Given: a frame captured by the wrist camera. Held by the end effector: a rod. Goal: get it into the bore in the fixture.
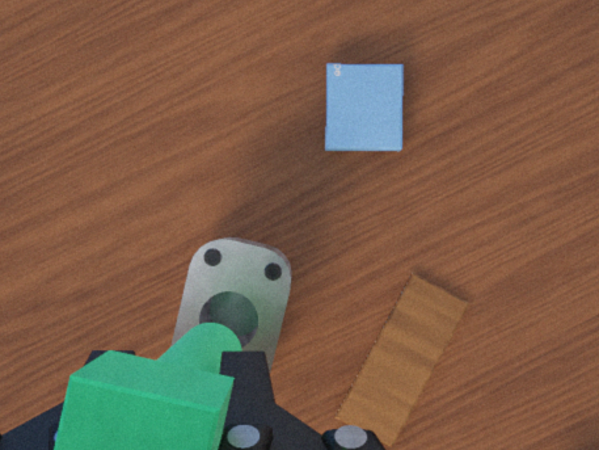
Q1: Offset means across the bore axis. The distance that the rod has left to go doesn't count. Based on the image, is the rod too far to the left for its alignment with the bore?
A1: Yes
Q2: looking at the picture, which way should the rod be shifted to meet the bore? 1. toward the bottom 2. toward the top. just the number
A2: 2
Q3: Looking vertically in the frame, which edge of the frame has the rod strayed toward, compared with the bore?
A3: The bottom edge
